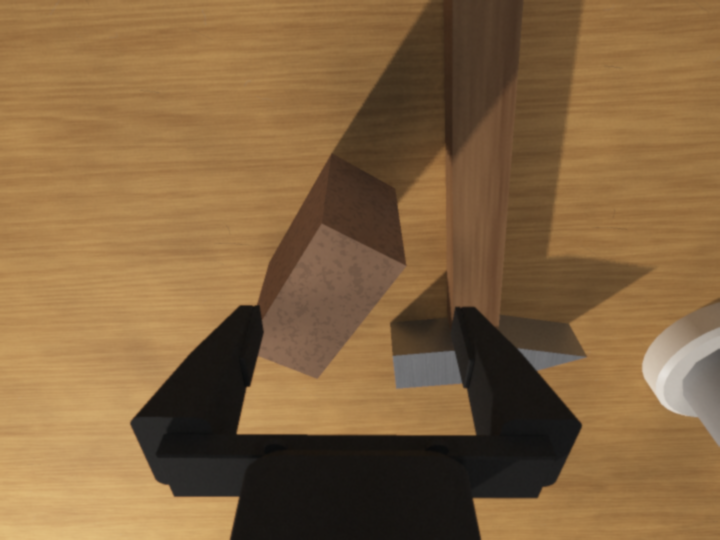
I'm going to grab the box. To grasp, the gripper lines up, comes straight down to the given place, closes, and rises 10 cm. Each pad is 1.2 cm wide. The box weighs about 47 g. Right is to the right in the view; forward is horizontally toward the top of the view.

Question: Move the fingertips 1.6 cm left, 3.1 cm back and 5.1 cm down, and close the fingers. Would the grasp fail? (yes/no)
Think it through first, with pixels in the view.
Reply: Open fingertips: [254, 295] and [389, 296]
Their height above the table: 5.1 cm
Way in: clear.
The fingers overlap it by 1.8 cm from their tips.
Width at the pads: 4.6 cm
Once gripped, the pads press on it about 15° from head-on.
Weight: about 47 g
Center of mass: [324, 263], 0.7 cm horizontally from the middle of where it's gripped
The pads can hold that.
Answer: no
